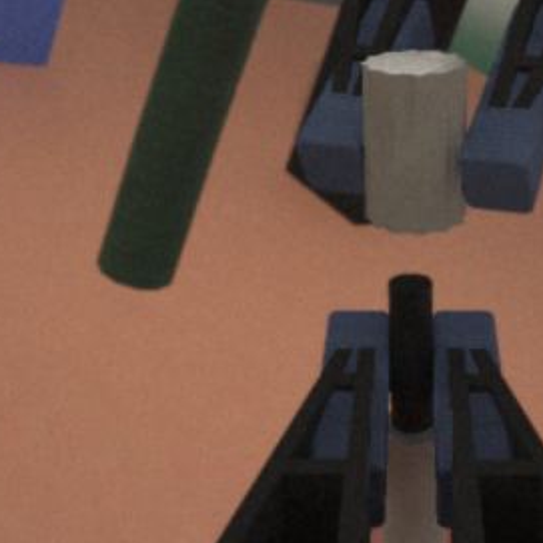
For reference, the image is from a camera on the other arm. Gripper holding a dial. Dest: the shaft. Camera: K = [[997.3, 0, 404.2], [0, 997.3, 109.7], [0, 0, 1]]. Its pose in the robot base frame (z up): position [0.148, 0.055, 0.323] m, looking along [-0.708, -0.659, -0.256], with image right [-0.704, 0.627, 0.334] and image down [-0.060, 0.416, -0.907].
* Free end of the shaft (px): [410, 282]
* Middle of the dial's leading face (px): [416, 215]
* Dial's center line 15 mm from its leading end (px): [415, 115]
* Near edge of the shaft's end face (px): [410, 292]
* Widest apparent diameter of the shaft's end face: 45 px
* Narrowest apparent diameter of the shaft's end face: 20 px
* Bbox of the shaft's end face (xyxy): [387, 273, 432, 292]
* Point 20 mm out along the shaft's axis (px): [408, 156]
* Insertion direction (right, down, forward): [0.01, 0.96, 0.28]
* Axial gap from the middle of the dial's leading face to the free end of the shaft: 11.8 mm
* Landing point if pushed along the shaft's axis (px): [417, 289]
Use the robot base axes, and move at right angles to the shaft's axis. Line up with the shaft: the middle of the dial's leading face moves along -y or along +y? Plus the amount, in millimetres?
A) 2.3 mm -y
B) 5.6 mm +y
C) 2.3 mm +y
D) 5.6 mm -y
A
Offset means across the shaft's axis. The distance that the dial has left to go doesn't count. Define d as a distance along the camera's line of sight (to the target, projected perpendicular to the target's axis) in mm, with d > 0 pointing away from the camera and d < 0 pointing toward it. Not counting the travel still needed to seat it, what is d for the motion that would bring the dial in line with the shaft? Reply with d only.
2.3
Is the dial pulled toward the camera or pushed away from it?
pulled
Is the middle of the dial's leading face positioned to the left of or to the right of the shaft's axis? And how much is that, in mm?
1.0 mm right
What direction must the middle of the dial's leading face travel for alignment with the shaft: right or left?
Left
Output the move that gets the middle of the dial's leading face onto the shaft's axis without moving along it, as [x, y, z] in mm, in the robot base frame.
[-0.8, -2.3, -0.3]
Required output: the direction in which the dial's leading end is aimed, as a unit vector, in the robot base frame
[-0.26, 0.22, -0.94]
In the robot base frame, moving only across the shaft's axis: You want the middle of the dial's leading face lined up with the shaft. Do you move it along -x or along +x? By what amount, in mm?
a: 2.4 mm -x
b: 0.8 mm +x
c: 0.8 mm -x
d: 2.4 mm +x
c
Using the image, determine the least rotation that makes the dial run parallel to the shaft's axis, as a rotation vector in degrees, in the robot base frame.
[0, 0, 0]
